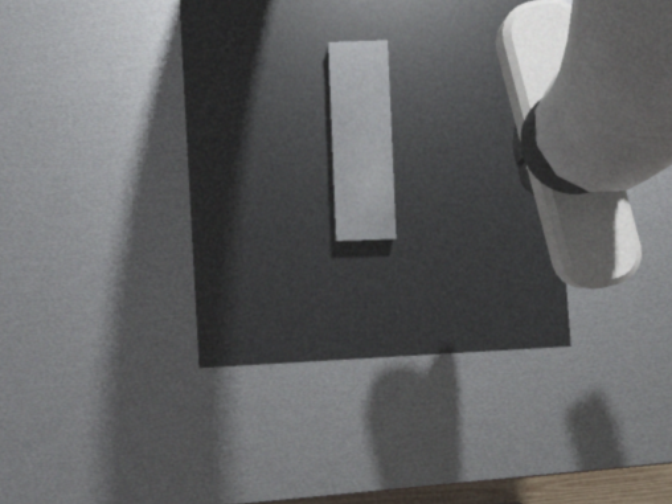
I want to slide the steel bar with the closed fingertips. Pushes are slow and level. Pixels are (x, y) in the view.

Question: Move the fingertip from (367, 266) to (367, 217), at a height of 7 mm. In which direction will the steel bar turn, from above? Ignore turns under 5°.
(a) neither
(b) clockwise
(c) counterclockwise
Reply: a
